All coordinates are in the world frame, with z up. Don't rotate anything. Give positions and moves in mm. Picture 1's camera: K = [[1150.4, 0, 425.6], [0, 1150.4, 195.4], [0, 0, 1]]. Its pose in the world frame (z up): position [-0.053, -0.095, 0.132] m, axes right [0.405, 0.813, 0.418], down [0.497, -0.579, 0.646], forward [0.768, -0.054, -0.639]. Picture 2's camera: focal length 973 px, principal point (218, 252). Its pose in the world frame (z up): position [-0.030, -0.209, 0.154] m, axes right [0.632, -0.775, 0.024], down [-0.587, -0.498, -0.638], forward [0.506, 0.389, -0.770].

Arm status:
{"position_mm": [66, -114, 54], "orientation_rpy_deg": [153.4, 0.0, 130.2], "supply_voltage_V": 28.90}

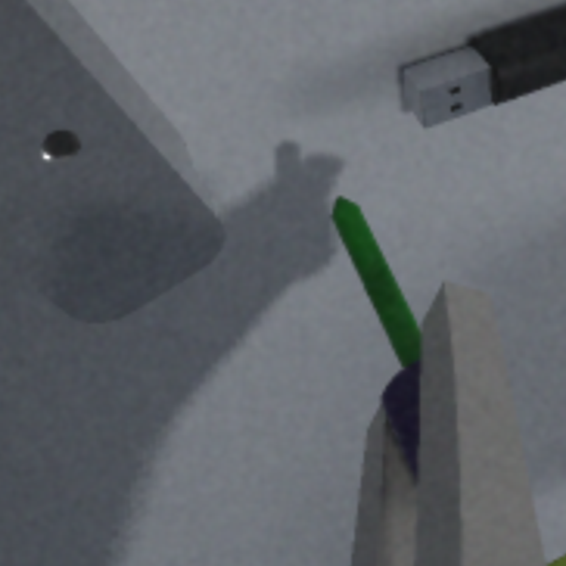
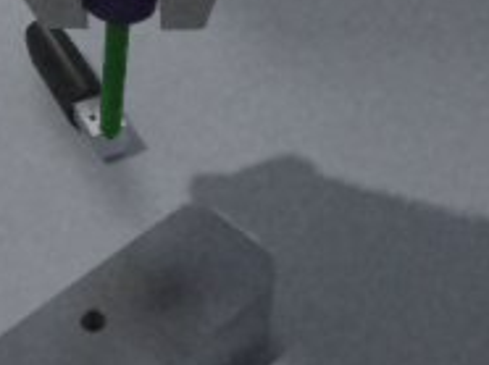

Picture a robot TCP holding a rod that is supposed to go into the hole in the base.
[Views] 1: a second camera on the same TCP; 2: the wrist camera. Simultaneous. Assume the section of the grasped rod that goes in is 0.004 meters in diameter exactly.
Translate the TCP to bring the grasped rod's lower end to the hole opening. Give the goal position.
[38, -136, 46]
